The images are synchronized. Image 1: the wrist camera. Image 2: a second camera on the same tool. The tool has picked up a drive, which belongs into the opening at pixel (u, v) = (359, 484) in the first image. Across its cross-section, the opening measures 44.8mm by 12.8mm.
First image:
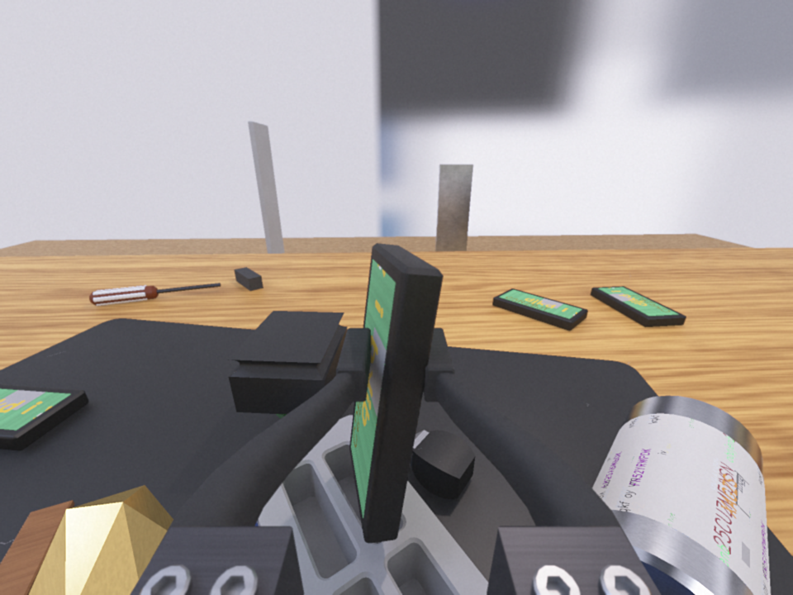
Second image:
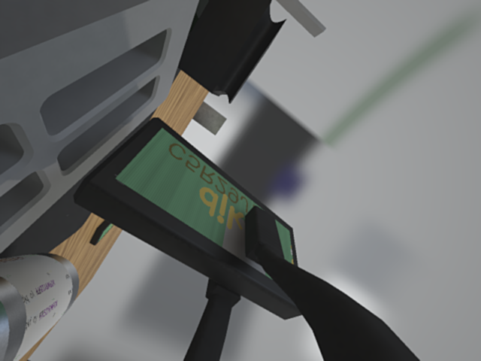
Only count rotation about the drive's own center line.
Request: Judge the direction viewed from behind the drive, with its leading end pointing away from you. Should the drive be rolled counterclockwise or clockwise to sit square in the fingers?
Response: clockwise
